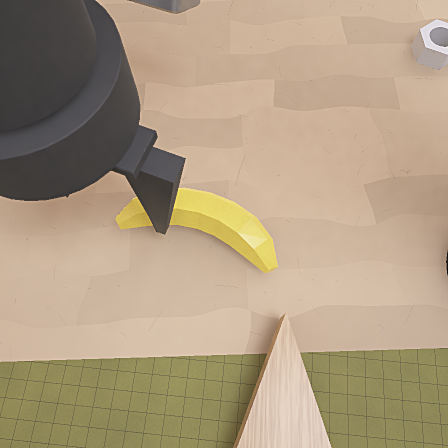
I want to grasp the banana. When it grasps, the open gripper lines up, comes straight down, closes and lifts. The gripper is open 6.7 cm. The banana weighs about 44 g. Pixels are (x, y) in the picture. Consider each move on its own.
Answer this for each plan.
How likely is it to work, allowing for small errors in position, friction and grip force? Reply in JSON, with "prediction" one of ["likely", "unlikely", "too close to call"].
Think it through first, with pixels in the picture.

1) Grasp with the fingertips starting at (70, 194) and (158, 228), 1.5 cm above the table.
Way in: clear.
The fingers overlap it by 0.4 cm from their tips.
They only catch its edge, so the first finger pushes it aside.
Answer: {"prediction": "unlikely"}

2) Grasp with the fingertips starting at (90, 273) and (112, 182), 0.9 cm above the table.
Way in: clear.
Between the pads: nothing. They close 0.6 cm to the side of it.
Answer: {"prediction": "unlikely"}

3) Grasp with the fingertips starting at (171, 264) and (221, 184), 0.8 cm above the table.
Way in: clear.
The fingers overlap it by 1.6 cm from their tips.
Width at the pads: 2.9 cm
Once gripped, the pads press on it about 10° from head-on.
Weight: about 44 g
Center of mass: (201, 218), 0.6 cm horizontally from the middle of where it's gripped
The pads can hold that.
Answer: {"prediction": "likely"}
